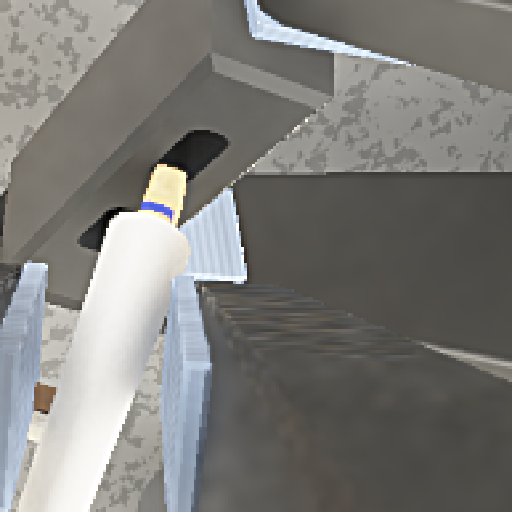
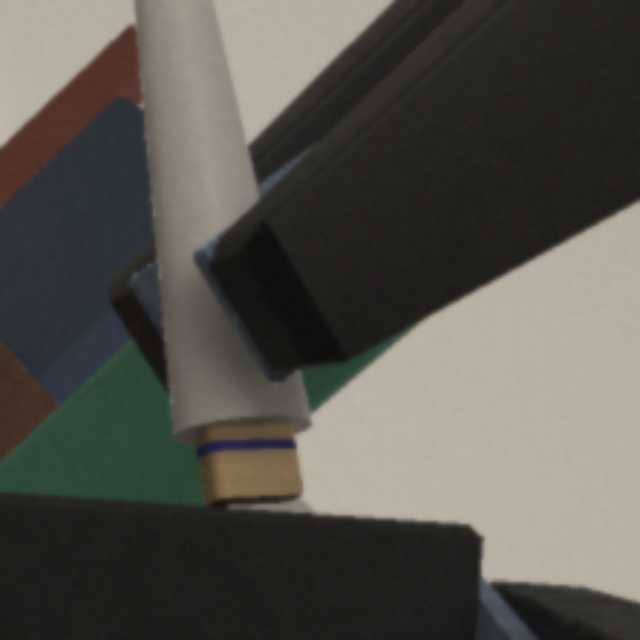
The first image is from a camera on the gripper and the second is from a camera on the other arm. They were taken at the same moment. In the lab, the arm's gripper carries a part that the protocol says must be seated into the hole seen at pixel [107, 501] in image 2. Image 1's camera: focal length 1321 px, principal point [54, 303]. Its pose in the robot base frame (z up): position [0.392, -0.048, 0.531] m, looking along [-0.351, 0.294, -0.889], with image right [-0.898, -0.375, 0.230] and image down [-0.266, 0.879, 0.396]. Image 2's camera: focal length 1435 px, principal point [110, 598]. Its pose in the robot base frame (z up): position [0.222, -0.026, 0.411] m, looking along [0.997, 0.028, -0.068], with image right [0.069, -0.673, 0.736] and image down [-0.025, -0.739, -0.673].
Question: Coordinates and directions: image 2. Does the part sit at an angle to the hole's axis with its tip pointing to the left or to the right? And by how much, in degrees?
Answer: right, 13°
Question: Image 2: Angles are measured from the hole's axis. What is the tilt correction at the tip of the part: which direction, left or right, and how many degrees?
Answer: Left, 13°
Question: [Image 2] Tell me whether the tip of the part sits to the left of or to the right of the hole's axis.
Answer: right
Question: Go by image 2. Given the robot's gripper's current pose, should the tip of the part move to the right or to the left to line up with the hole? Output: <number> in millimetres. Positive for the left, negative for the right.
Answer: +12.2
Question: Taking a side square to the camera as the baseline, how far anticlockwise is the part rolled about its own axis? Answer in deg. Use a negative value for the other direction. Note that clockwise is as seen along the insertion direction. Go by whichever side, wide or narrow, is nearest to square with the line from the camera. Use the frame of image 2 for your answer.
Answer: +29
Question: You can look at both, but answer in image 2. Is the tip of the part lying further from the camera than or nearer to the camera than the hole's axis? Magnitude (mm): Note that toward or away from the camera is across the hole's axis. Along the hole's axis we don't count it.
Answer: nearer, 0.2 mm
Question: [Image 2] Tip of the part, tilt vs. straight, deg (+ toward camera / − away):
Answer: 11°
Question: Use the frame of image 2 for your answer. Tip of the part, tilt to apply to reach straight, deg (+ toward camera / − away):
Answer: -11°
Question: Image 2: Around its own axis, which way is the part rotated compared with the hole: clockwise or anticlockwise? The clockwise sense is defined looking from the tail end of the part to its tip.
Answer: anticlockwise
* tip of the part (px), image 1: [169, 186]
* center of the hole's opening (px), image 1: [111, 230]
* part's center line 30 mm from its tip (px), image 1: [63, 480]
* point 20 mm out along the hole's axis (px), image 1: [96, 410]
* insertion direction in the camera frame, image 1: [0.09, -0.89, 0.44]
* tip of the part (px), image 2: [255, 500]
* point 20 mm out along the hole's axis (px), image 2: [124, 259]
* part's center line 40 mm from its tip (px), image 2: [182, 54]
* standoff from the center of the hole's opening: 0.9 mm
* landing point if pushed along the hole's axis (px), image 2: [254, 511]
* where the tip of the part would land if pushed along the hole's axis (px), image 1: [170, 177]
